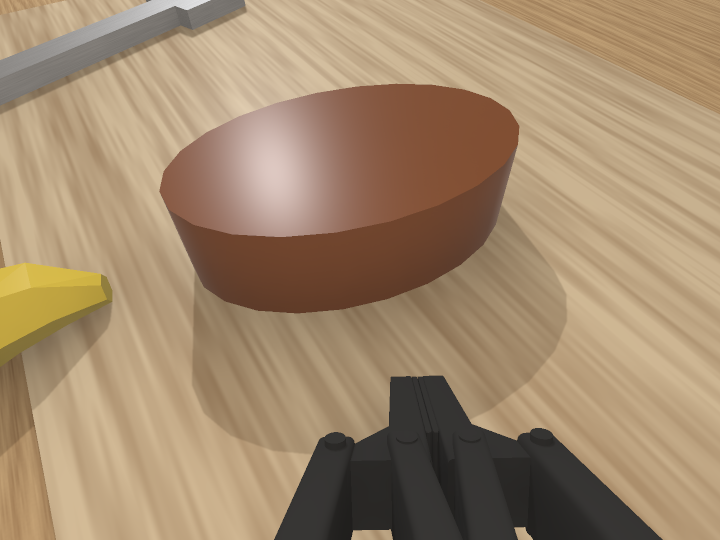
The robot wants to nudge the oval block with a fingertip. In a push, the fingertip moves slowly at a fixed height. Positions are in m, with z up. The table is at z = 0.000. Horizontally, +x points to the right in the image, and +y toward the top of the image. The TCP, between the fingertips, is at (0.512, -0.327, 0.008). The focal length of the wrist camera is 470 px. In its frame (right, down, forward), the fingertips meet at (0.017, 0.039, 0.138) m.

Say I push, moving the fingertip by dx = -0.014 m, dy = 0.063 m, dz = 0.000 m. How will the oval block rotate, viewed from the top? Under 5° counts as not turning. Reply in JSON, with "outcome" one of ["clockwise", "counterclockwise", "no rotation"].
{"outcome": "no rotation"}

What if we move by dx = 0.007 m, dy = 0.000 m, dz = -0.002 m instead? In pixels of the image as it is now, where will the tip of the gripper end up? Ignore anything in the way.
(441, 403)

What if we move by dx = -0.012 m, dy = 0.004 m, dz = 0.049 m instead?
(376, 289)

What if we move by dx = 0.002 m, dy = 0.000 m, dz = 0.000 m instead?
(424, 401)
